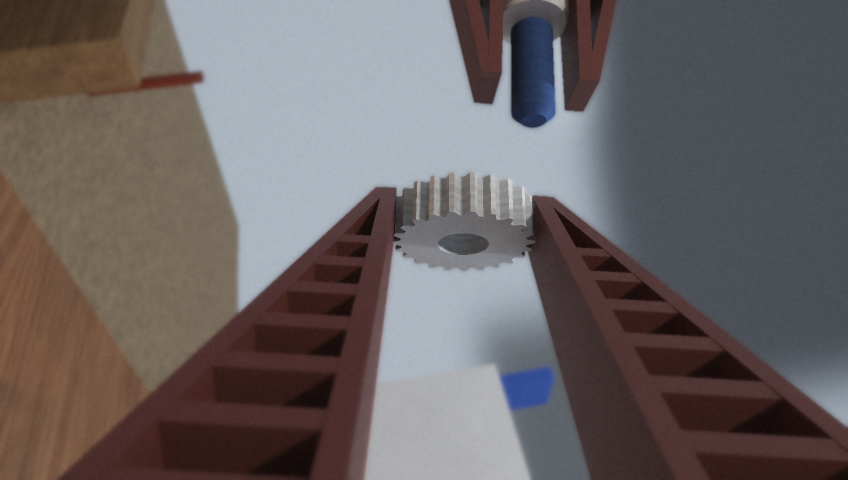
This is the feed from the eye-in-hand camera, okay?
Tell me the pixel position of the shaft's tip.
(533, 121)
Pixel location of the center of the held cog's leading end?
(463, 207)
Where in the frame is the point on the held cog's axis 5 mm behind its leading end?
(463, 230)
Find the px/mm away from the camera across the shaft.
2.7
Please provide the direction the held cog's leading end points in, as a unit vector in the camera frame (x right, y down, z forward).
[0.03, -0.90, 0.43]
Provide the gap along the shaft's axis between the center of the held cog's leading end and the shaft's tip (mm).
19.8 mm
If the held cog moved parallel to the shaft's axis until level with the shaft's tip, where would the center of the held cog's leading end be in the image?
(465, 123)
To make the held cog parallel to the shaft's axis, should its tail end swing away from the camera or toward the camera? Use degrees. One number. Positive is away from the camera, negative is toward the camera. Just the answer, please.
2
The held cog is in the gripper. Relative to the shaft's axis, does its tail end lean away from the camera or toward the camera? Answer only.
Toward
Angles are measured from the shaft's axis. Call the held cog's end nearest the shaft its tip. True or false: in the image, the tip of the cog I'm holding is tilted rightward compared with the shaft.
False
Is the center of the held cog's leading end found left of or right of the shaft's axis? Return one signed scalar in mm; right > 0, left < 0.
-14.0
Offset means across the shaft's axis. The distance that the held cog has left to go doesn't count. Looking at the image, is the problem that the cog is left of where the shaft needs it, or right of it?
It's left of it.
